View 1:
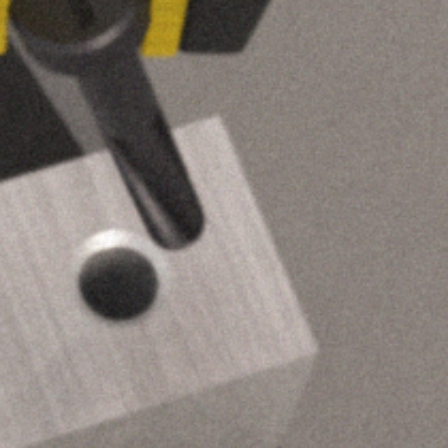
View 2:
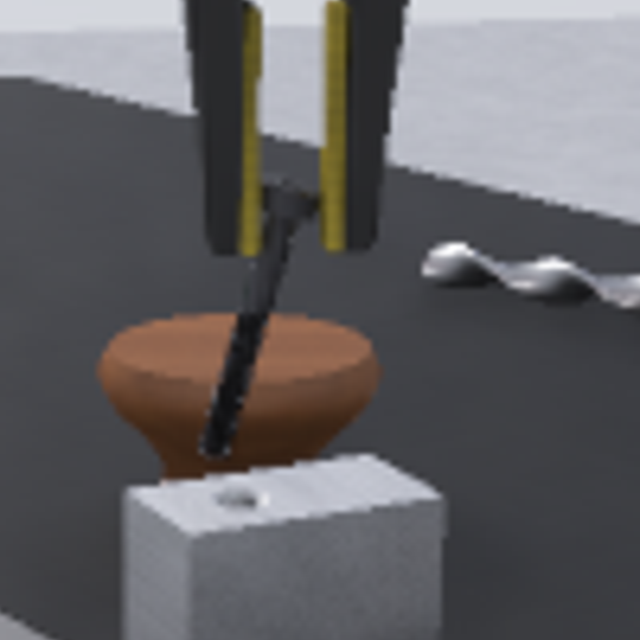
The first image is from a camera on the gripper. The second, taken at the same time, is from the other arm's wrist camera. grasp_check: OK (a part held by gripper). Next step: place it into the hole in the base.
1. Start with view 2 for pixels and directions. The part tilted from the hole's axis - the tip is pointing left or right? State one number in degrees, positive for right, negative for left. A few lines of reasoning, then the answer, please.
Tip at [213, 453]
30 mm back along its center line: [284, 209]
If it were straight, that would be at [215, 202]
The difference has a component of 69.5 px right
At about 8.78 px/mm, that's 69.5 / 8.78 = 7.9 mm
Its upper end leans asin(7.9 / 30) = 15° that way, so its tip points left
Answer: -15

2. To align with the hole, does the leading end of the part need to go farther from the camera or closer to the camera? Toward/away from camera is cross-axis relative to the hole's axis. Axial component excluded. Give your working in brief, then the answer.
View 2: tip at [213, 453], hole at [239, 499]
View 1: tip at [176, 224], hole at [119, 279]
Let g be the gap along the axis, d the offset away from view 2's camera, and s the offset to the right in view 2
s ≈ -3.1 mm
In view 2 it looks 5.4 mm out along the axis: 0.95 g + 0.31 d = 5.4
In view 1 it looks 4.3 mm out along the axis: 0.38 g - 0.92 d - 0.08 s = 4.3
Solving: g = 6.3 mm, d = -1.8 mm
Answer: farther

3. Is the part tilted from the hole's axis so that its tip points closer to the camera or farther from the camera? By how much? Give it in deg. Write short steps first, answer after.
If it were straight, the part would be seen about 73° from end-on
It's seen about 75° from end-on
Its upper end leans 75 - 73 = 2° farther from the camera, so its tip points closer to the camera
Answer: 2° closer

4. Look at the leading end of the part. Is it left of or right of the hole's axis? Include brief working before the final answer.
Tip at [213, 453], hole at [239, 499]
Gap along the axis ≈ 6.3 mm
Pushed straight in, it lands at [212, 503]
Its miss has a component of 26.2 px left
Scale that way ≈ 8.45 px/mm
Offset = 26.2 / 8.45 = 3.1 mm
Answer: left

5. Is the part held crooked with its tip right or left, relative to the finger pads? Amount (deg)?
15° left
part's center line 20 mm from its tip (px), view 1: [118, 92]
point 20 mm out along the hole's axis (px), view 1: [145, 156]
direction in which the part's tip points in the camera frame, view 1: [0.26, 0.39, 0.89]
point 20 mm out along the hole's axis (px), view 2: [240, 336]
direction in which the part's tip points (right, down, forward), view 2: [-0.25, 0.91, 0.32]
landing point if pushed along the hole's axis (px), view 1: [167, 260]

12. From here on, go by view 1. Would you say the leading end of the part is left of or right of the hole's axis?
right

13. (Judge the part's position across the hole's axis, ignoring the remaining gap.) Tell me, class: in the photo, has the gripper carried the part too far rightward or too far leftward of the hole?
It has carried it too far rightward.
